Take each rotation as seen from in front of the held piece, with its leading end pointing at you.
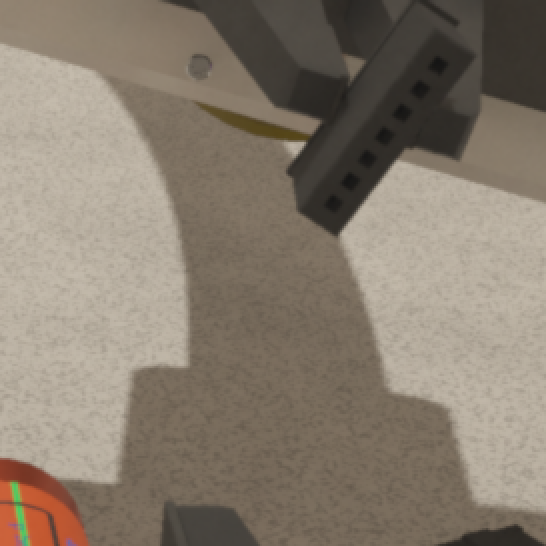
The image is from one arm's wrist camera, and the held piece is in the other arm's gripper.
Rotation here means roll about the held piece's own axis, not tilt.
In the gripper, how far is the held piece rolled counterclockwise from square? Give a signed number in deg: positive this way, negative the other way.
-16.6
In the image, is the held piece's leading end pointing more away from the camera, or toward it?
Toward
